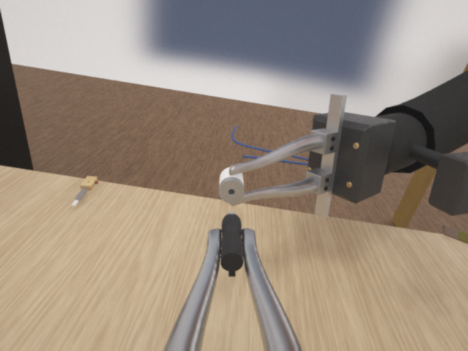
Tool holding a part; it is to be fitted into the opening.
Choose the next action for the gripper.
It's lined up and straight, so push it straight in.
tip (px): (231, 213)
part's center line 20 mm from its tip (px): (231, 234)
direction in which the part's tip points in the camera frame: [-0.02, -0.39, 0.92]
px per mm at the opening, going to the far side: 1.4
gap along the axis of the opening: 27.9 mm
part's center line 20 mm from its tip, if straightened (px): (231, 234)
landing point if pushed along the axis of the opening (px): (231, 192)
